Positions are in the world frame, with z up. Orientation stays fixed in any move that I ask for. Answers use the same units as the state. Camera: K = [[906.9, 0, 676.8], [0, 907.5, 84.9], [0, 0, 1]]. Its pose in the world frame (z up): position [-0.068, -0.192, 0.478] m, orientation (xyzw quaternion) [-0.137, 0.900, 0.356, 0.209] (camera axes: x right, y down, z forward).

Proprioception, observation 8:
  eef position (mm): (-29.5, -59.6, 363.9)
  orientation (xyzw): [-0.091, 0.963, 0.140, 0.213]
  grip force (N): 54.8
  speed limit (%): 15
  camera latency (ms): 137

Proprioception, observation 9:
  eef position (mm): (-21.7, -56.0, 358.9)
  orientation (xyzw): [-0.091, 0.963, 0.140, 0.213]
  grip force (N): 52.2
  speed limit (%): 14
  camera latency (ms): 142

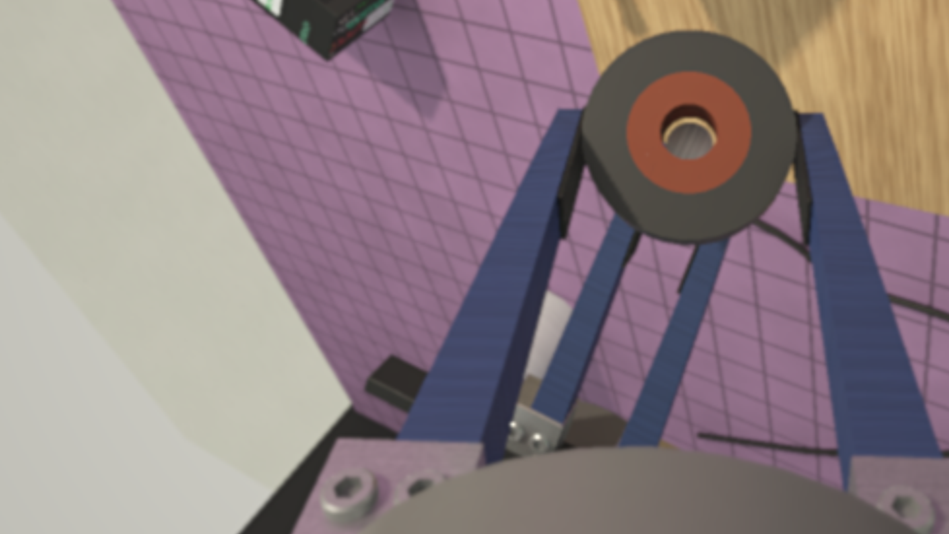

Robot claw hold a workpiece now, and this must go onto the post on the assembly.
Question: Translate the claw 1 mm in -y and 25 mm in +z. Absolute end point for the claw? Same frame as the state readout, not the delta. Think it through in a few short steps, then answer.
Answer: Now at (-21.7, -56.0, 358.9)
Move by (0.0, -1.0, 25.0)
x: -21.7 + 0.0 = -21.7
y: -56.0 - 1.0 = -57.0
z: 358.9 + 25.0 = 383.9
So: (-21.7, -57.0, 383.9)
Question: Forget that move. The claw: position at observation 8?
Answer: (-29.5, -59.6, 363.9)
